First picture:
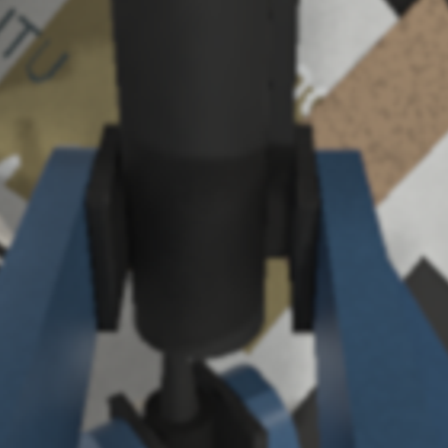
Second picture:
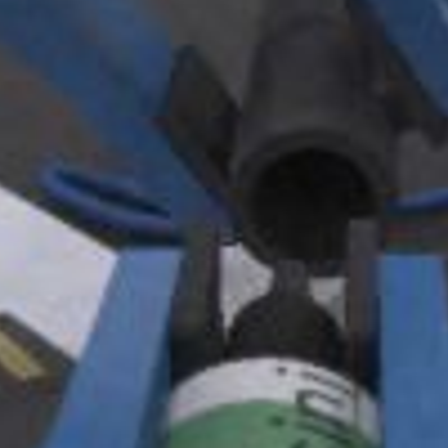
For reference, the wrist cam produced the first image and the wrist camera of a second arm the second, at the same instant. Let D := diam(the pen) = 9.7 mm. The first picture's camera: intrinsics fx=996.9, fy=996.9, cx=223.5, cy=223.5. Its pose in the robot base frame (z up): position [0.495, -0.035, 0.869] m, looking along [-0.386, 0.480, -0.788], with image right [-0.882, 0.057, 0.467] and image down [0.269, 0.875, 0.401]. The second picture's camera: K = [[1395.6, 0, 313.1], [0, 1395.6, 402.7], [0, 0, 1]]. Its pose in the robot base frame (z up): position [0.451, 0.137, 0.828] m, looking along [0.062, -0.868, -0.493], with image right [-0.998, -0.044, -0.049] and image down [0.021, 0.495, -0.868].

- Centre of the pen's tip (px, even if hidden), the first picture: [175, 346]
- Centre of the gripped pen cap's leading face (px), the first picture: [199, 317]
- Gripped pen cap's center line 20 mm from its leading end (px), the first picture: [195, 163]
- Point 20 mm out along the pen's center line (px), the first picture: [169, 202]
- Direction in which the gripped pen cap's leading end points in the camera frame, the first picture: [0.00, 0.83, 0.56]
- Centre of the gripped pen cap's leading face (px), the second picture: [312, 207]
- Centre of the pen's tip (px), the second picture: [291, 274]
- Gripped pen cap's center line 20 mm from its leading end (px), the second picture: [320, 107]
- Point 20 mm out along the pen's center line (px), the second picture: [302, 163]
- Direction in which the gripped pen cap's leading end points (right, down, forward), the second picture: [-0.04, 0.59, -0.81]
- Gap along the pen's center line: 5.8 mm
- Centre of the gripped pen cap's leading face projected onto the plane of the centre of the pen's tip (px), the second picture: [310, 241]
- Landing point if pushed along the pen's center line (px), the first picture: [200, 357]
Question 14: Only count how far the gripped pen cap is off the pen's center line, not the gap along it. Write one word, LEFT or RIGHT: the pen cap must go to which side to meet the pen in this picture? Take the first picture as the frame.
LEFT
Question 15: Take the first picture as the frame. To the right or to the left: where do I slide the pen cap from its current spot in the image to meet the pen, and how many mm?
To the left, 2.8 mm
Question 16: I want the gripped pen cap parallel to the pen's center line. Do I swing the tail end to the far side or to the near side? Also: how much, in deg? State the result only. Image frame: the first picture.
0.0°
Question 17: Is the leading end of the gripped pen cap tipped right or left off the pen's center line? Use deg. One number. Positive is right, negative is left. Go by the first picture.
0.0
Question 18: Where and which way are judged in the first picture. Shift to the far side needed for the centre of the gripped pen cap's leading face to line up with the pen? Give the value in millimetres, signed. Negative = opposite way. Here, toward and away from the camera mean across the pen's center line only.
2.0
